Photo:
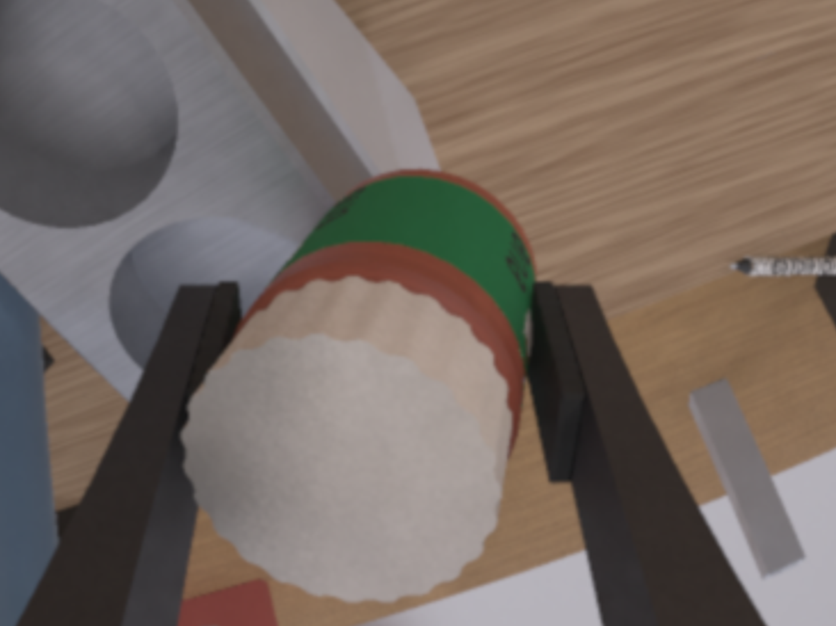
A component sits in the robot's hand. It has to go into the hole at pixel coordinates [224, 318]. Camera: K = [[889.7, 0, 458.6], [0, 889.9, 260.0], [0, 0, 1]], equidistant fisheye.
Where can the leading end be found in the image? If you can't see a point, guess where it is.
[424, 273]
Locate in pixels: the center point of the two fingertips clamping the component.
[385, 323]
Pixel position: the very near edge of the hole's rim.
[222, 217]
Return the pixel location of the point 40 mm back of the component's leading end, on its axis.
[356, 433]
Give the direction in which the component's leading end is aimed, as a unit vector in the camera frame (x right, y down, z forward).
[0.13, -0.37, 0.92]
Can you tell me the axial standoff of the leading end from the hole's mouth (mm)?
6.2 mm
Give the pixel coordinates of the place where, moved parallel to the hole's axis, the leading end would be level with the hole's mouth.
[421, 248]
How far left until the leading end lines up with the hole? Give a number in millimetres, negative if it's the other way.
28.1
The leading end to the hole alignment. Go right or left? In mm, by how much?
left, 28.1 mm
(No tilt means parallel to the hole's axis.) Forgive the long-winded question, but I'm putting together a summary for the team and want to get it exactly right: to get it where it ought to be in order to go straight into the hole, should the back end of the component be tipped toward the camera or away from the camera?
Away
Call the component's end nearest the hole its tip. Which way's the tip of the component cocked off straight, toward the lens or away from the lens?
Away
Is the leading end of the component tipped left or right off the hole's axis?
right
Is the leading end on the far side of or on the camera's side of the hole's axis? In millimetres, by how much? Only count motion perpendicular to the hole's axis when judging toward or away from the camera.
camera's side, 14.4 mm
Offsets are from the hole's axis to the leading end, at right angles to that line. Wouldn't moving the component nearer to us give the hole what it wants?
No
